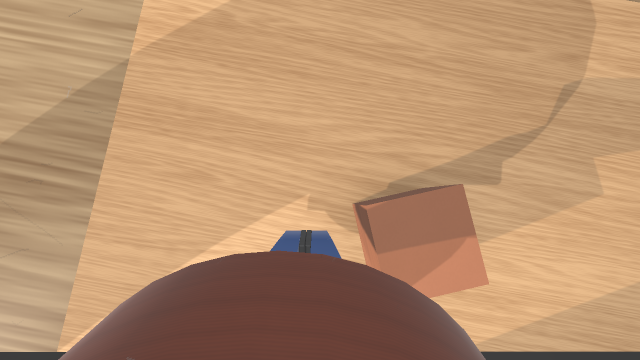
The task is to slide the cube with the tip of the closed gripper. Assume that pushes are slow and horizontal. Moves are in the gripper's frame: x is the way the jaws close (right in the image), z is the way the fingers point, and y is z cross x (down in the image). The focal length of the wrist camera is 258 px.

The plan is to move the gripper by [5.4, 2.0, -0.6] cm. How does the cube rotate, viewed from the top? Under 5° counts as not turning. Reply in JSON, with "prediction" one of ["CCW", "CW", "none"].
{"prediction": "CCW"}
